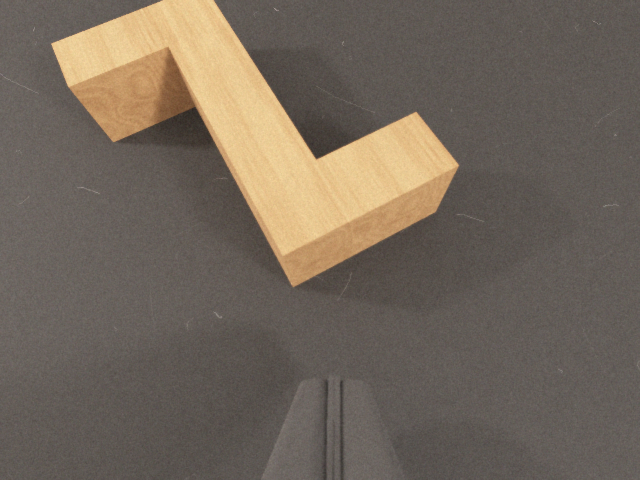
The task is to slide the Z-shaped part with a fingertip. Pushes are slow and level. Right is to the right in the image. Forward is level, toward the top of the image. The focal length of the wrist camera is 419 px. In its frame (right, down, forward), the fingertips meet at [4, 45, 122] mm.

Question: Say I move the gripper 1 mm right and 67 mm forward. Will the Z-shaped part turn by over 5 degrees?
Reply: Yes
